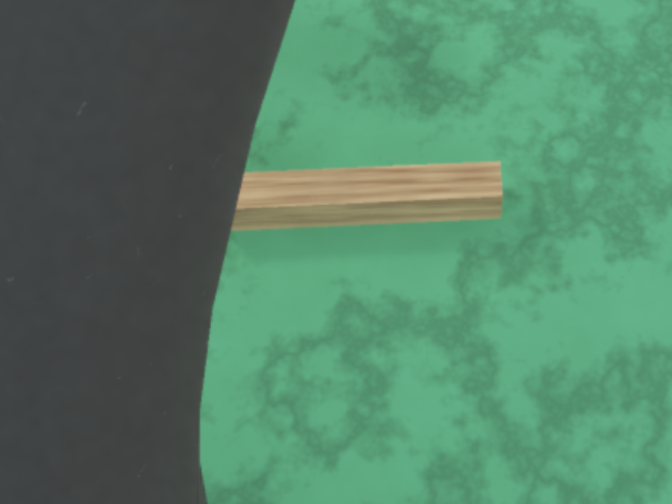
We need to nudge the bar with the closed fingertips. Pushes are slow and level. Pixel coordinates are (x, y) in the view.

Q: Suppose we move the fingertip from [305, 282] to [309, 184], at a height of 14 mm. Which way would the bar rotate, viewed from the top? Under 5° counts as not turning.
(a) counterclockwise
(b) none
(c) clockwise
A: c
